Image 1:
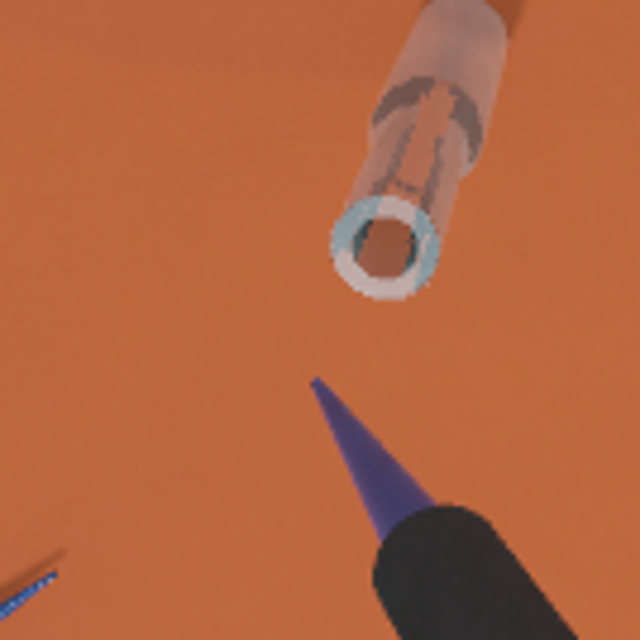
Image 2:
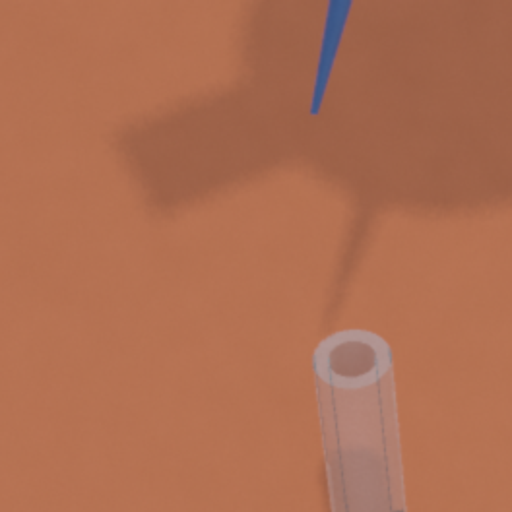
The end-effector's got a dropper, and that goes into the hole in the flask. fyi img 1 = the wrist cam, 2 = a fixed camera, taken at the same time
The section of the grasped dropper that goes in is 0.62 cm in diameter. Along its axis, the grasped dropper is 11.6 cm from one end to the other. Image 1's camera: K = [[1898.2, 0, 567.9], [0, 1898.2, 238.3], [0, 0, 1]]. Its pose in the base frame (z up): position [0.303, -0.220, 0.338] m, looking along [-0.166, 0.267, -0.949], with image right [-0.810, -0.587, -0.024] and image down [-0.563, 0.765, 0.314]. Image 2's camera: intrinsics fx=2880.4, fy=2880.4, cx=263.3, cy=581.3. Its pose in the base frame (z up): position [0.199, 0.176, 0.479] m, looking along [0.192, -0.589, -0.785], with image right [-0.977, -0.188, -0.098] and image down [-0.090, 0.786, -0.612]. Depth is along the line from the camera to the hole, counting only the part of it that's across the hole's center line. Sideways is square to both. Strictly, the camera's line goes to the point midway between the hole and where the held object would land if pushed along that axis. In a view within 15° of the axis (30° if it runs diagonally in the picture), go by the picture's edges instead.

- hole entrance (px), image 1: (385, 248)
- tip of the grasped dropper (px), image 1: (317, 384)
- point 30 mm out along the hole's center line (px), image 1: (353, 336)
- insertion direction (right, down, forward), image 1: [0.02, -0.31, 0.95]
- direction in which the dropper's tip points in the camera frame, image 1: [-0.32, -0.23, 0.92]
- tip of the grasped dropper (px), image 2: (314, 112)
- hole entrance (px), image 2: (352, 359)
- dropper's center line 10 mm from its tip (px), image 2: (327, 56)
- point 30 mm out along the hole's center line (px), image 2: (338, 233)
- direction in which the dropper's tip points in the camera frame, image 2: [-0.19, 0.75, 0.63]
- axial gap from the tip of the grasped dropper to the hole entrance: 53 mm
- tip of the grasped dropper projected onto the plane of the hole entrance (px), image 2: (340, 344)
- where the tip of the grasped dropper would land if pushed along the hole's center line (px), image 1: (382, 216)

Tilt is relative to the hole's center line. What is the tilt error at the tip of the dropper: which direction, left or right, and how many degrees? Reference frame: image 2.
Left, 17°

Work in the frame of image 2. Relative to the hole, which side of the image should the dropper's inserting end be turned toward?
Right

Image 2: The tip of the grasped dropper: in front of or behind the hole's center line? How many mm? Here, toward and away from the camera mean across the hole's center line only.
4 mm behind

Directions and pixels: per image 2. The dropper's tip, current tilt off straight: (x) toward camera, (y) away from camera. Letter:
x
